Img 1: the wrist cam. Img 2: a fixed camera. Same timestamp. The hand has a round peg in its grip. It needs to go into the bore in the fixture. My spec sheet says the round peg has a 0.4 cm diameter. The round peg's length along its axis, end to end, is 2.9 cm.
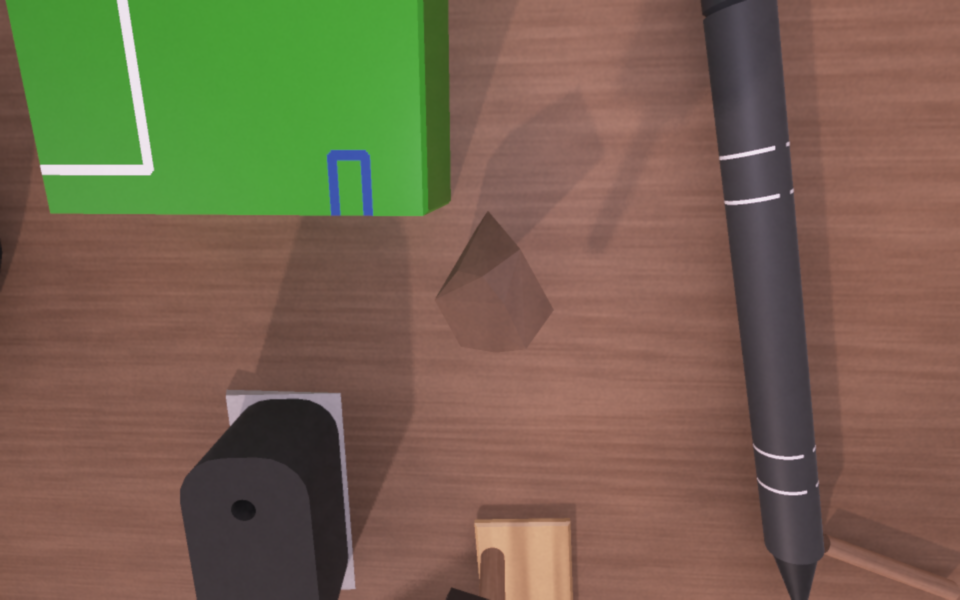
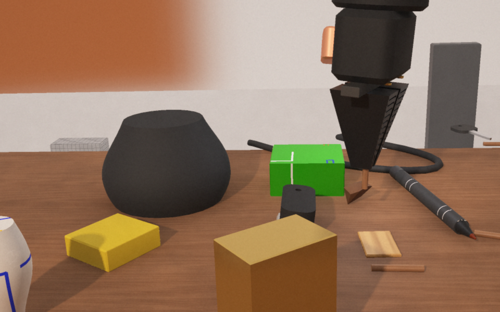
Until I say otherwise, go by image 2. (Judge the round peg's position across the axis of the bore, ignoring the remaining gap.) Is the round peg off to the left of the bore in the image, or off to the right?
It's off to the right.

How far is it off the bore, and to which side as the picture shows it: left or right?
43.6 mm to the right

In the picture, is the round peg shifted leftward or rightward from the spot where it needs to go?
It's shifted rightward.

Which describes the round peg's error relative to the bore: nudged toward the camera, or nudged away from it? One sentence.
It's nudged toward the camera.

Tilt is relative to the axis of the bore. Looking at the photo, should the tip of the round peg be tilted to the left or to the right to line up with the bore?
To the left.

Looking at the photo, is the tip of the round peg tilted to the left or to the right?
To the right.
